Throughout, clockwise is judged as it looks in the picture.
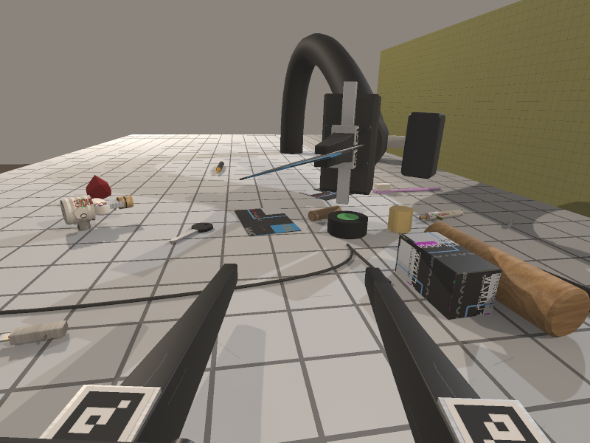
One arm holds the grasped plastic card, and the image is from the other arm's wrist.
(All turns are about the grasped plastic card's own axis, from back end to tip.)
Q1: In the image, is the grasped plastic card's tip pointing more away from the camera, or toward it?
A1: toward
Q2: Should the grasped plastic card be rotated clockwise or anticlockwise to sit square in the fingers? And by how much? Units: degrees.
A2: clockwise, 17 degrees
